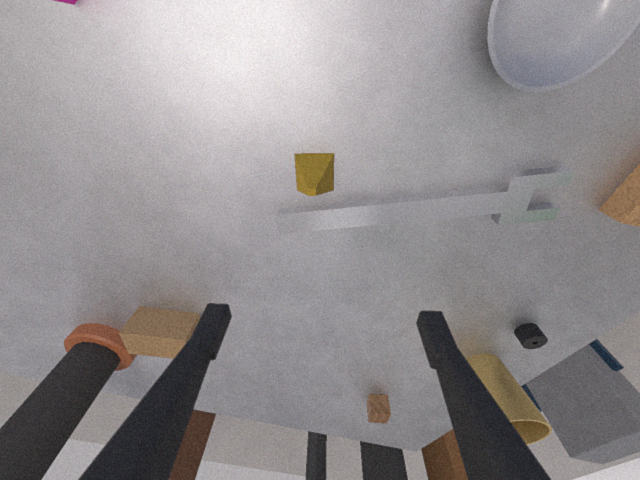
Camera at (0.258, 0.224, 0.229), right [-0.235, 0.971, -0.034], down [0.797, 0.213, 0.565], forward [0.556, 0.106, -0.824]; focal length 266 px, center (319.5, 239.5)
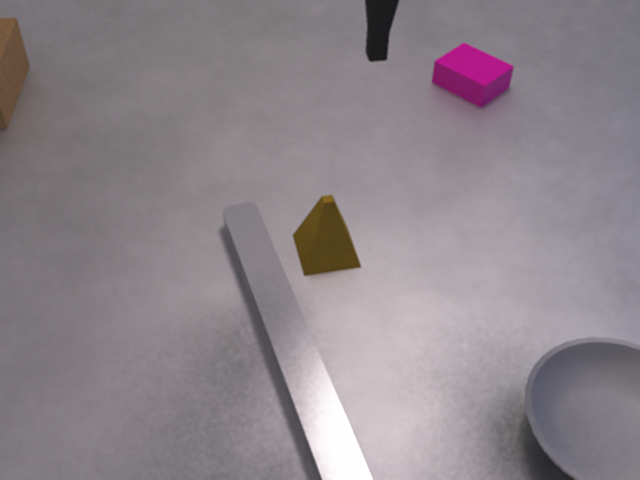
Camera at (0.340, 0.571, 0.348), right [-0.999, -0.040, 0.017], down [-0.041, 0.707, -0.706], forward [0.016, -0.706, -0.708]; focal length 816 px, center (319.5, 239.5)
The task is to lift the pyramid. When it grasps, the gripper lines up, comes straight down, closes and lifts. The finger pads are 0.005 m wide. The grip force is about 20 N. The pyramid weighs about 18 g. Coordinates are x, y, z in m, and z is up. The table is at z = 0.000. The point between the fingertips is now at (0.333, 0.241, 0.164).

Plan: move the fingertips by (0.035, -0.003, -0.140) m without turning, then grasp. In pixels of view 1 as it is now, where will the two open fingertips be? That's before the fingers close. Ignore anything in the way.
(274, 209) and (352, 211)

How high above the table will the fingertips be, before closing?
0.024 m

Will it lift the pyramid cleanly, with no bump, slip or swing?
No

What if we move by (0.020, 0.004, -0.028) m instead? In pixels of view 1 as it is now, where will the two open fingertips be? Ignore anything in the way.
(253, 293) and (391, 298)

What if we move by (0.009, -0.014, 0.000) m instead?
(193, 318) and (372, 325)
